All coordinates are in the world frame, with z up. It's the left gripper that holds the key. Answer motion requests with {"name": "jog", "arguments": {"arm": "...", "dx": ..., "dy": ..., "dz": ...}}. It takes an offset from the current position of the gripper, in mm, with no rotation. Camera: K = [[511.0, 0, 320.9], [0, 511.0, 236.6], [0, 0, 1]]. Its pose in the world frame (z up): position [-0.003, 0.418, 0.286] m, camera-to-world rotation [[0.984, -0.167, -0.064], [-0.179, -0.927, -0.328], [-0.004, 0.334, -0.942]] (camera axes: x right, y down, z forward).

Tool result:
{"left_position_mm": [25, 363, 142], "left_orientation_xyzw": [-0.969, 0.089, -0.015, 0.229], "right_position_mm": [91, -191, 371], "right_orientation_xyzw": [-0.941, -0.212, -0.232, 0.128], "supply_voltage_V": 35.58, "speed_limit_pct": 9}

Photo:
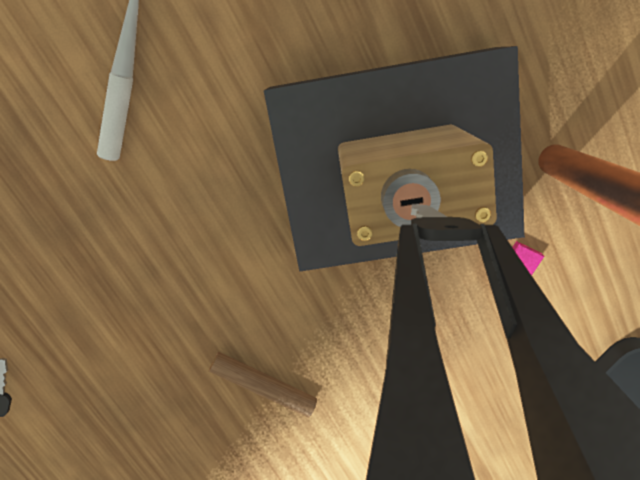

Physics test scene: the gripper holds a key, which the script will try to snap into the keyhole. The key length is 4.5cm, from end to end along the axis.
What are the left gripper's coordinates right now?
[25, 363, 142]
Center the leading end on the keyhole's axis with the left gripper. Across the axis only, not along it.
{"name": "jog", "arguments": {"arm": "left", "dx": 0, "dy": 0, "dz": 0}}
